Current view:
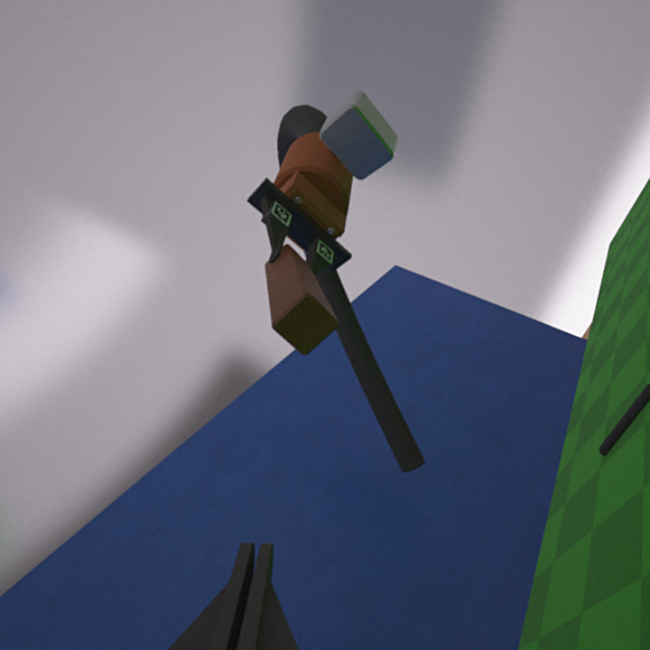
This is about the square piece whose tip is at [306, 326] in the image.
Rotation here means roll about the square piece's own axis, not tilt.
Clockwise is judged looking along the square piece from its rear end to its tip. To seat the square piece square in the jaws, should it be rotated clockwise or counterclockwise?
Clockwise

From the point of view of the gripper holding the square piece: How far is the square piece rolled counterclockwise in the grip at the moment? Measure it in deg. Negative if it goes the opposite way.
6

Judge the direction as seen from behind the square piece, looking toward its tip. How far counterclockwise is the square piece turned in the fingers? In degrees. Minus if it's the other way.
6
